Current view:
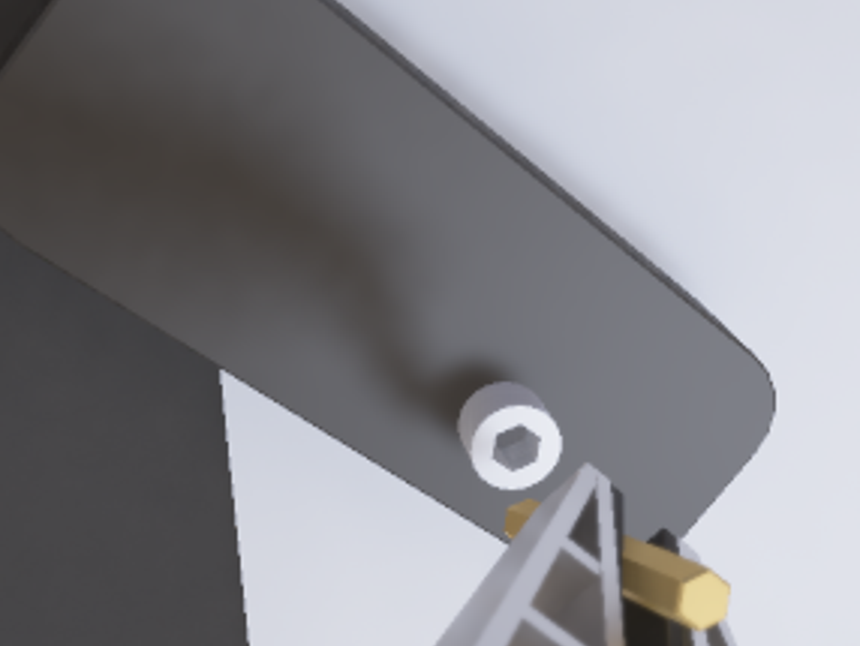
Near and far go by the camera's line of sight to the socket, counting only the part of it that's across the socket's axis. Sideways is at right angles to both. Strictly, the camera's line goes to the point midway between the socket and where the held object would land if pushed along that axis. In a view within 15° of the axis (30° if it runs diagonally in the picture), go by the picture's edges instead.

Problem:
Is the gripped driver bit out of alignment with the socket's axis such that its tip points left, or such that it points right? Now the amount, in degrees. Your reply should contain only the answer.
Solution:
12 degrees left
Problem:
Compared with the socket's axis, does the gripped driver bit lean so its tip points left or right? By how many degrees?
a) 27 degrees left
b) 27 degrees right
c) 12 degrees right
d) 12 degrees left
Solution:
d
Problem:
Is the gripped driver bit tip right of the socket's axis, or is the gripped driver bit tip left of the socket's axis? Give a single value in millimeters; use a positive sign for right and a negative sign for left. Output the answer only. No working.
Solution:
-3.2
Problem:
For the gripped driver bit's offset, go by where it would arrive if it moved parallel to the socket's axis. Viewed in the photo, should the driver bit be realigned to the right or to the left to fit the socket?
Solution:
Right
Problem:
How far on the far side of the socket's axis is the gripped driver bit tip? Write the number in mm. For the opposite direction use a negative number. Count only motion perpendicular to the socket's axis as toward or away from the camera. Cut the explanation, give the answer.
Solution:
3.4
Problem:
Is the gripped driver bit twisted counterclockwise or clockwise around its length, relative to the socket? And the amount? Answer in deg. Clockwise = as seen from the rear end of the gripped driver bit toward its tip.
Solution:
4 degrees clockwise
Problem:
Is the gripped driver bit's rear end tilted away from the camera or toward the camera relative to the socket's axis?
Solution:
Toward
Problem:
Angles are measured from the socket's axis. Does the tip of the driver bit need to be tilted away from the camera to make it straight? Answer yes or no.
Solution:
no
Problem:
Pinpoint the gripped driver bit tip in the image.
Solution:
(524, 521)
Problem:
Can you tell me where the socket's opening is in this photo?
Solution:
(516, 448)
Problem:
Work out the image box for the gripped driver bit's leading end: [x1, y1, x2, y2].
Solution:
[503, 499, 545, 544]
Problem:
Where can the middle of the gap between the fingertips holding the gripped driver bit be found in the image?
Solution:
(619, 530)
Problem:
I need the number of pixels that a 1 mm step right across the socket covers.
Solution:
8.5
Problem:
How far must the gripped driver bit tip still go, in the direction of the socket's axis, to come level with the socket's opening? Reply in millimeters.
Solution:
10.3 mm
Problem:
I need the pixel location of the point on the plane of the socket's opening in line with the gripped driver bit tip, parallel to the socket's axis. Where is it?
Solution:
(504, 482)
